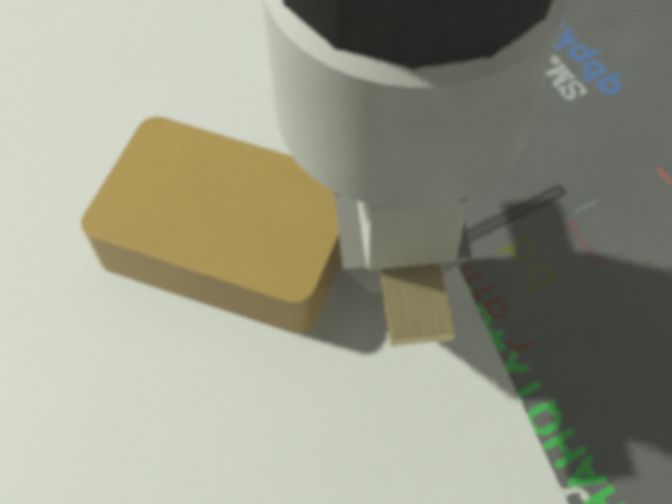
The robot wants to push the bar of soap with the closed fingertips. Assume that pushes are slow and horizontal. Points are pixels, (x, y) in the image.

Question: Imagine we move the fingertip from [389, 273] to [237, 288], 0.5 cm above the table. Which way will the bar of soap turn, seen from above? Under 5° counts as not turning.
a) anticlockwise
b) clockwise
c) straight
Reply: b
